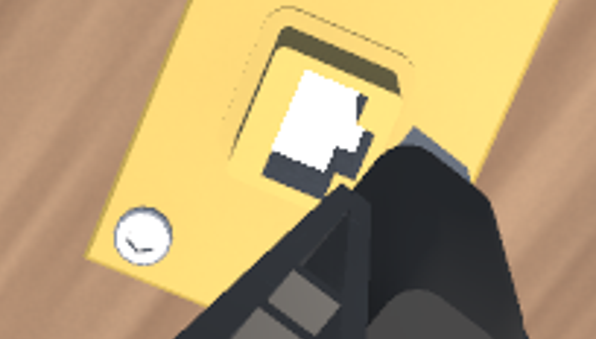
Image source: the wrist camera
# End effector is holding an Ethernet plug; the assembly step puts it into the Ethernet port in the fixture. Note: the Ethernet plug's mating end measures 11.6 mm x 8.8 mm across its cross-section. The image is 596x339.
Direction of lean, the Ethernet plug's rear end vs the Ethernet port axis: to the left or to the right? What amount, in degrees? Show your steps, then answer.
Leading end at (403, 192)
30 mm back along its center line: (409, 278)
If it were straight, that would be at (416, 276)
The difference has a component of 7.6 px to the left
At about 12.47 px/mm, that's 7.6 / 12.47 = 0.6 mm
Its rear end leans asin(0.6 / 30) = 1° that way, so its leading end points to the right
So: 1 degree left
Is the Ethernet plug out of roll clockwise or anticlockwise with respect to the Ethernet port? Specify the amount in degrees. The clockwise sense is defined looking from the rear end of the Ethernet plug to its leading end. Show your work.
Across its leading end, its midline runs from (367, 164) to (438, 219)
Matched to the Ethernet port, that would run from (361, 174) to (444, 209)
So it's rolled about 15° clockwise
So: 15 degrees clockwise
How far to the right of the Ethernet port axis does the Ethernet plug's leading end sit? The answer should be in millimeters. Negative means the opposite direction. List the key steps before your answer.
Leading end at (403, 192), Ethernet port at (314, 136)
Gap along the axis ≈ 14.1 mm
Pushed straight in, it lands at (398, 161)
Its miss has a component of 83.7 px to the right
Scale that way ≈ 9.59 px/mm
Offset = 83.7 / 9.59 = 8.7 mm
So: 8.7
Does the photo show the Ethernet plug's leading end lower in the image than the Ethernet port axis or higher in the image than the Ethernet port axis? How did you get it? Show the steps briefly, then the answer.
Leading end at (403, 192), Ethernet port at (314, 136)
Gap along the axis ≈ 14.1 mm
Pushed straight in, it lands at (398, 161)
Its miss has a component of 25.8 px toward the bottom of the picture
Scale that way ≈ 9.42 px/mm
Offset = 25.8 / 9.42 = 2.7 mm
So: lower
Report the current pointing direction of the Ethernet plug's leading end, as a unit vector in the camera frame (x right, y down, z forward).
[-0.01, -0.26, 0.96]
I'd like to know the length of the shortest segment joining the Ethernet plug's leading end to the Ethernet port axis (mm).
9.1
